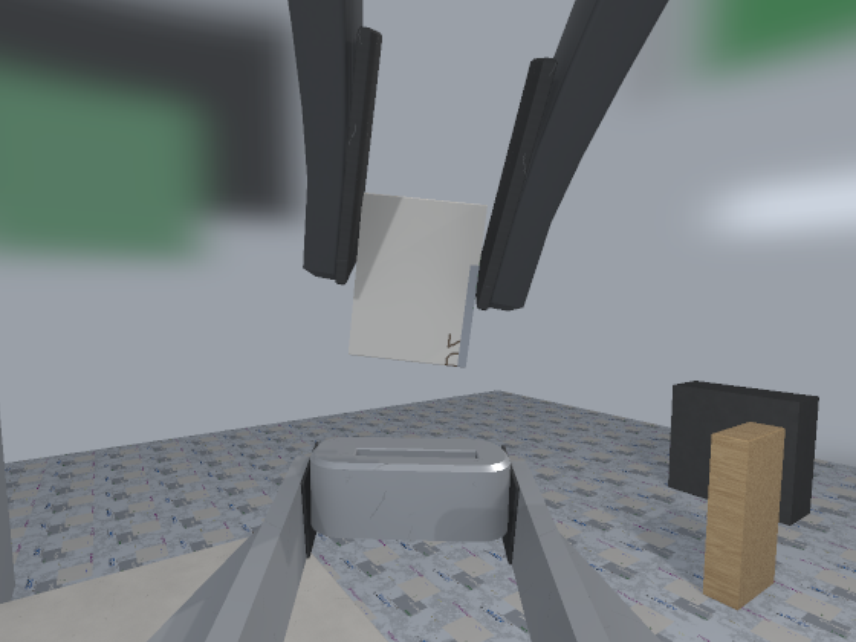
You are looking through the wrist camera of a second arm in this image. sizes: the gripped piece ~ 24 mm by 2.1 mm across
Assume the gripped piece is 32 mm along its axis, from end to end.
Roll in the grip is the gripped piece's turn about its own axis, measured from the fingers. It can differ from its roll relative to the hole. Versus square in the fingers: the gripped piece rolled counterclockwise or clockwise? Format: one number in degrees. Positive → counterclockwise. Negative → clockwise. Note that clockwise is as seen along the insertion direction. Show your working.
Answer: Across its leading end, its midline runs from (348, 354) to (465, 367)
Square in the fingers, that would run from (348, 353) to (465, 367)
So it's rolled about 0°
Answer: 0
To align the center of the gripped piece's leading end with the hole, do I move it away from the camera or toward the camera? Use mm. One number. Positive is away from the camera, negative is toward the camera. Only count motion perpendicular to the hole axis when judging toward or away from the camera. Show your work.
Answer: Leading end at (406, 360), hole at (415, 452)
Gap along the axis ≈ 20.7 mm
Pushed straight in, it lands at (405, 456)
Its miss has a component of 4.3 px toward the camera
Scale that way ≈ 1.74 px/mm
Offset = 4.3 / 1.74 = 2.5 mm
Answer: 2.5
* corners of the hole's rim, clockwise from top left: (357, 448), (475, 450), (477, 457), (354, 455)
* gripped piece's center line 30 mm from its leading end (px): (423, 210)
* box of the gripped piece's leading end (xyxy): [348, 353, 465, 368]
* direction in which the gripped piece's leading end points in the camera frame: [-0.10, 0.98, 0.16]
